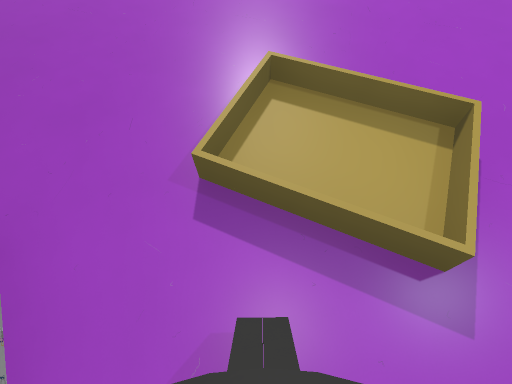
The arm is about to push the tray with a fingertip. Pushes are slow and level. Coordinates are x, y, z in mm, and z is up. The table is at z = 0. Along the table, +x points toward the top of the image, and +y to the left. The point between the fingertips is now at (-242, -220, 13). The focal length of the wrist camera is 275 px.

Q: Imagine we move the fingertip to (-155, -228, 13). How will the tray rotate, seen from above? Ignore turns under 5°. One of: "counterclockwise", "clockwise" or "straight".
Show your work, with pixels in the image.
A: The push goes from (262, 332) to (273, 166).
In the image, it goes mostly up.
The center of mass is at (337, 145). Projected to the push's height, it's at (339, 138).
The push's line passes left of the center of mass.
Pushing up, left of the center of mass, turns it clockwise.
Answer: clockwise
